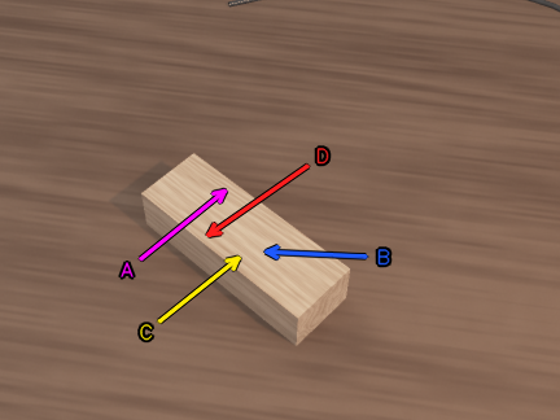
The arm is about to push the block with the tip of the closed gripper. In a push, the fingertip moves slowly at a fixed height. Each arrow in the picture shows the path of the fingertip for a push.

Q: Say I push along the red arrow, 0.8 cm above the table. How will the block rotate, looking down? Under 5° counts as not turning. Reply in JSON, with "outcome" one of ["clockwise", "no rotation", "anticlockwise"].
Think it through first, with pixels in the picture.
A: The push goes from (307, 166) to (209, 234).
In the picture, it goes mostly left.
The center of mass is at (242, 245). Projected to the push's height, it's at (242, 250).
The push's line passes above the center of mass.
Pushing left, above the center of mass, turns it counterclockwise.
Answer: {"outcome": "anticlockwise"}
